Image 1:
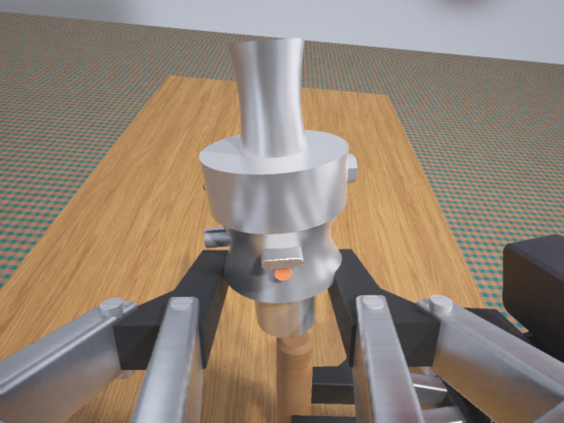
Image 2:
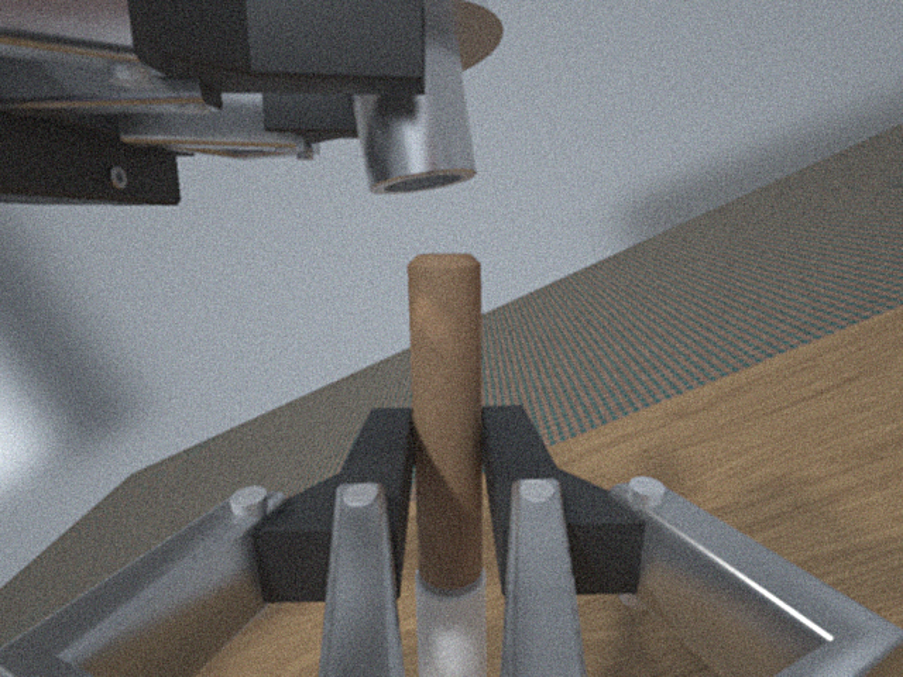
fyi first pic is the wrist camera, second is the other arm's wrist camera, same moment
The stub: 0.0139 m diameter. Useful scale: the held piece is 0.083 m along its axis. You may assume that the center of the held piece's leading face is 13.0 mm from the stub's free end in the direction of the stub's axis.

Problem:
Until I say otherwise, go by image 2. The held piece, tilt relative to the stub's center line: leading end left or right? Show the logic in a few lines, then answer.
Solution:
Leading end at (423, 183)
10 mm back along its center line: (414, 128)
If it were straight, that would be at (421, 126)
The difference has a component of 7.5 px left
At about 5.45 px/mm, that's 7.5 / 5.45 = 1.4 mm
Its rear end leans asin(1.4 / 10) = 8° that way, so its leading end points right
So: right
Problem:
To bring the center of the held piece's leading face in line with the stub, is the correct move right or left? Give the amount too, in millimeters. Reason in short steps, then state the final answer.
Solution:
Leading end at (423, 183), stub at (444, 254)
Gap along the axis ≈ 13.0 mm
Pushed straight on, it lands at (425, 253)
Its miss has a component of 18.9 px left
Scale that way ≈ 5.27 px/mm
Offset = 18.9 / 5.27 = 3.6 mm
So: right, 3.6 mm
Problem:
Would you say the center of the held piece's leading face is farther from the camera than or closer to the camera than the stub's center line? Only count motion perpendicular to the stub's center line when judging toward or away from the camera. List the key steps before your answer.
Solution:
Image 2: leading end at (423, 183), stub at (444, 254)
Image 1: leading end at (286, 314), stub at (294, 336)
Let g be the gap along the axis, d the offset away from image 2's camera, and s the offset to the right in image 2
s ≈ -3.6 mm
In image 2 it looks 13.1 mm out along the axis: 1.0 g + 0.05 d = 13.1
In image 1 it looks -3.1 mm across the axis (right is positive): -0.99 d - 0.11 s = -3.1
Solving: g = 12.9 mm, d = 3.5 mm
So: farther
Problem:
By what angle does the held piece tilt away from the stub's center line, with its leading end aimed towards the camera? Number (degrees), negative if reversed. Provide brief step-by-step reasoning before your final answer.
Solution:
Leading end at (423, 183)
10 mm back along its center line: (414, 128)
If it were straight, that would be at (421, 126)
The difference has a component of 0.7 px farther from the camera
At about 1.05 px/mm, that's 0.7 / 1.05 = 0.7 mm
Its rear end leans asin(0.7 / 10) = 4° that way, so its leading end points closer to the camera
So: 4
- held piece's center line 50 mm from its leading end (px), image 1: (276, 179)
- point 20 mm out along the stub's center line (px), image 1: (295, 290)
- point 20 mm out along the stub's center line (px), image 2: (441, 140)
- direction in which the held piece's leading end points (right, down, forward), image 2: [0.16, 0.98, 0.15]
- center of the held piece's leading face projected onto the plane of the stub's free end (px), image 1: (286, 344)
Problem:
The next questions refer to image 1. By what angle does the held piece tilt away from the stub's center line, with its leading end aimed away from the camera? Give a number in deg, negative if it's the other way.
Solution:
8
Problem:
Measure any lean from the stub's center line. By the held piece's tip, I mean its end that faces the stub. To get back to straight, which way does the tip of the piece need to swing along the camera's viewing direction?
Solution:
Toward the camera
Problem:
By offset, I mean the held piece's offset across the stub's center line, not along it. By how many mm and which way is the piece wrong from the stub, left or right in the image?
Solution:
3.2 mm left
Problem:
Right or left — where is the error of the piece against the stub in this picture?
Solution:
Left
